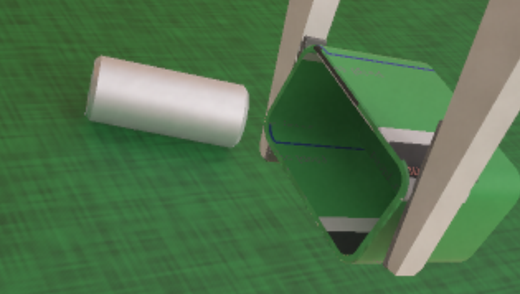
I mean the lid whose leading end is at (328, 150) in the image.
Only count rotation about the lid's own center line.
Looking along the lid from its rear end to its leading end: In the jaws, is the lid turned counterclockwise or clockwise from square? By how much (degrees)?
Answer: 17.8° counterclockwise
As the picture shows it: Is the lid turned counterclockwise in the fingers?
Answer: No
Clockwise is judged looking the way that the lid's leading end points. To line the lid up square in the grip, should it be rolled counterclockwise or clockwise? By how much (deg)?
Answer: 17.8° clockwise
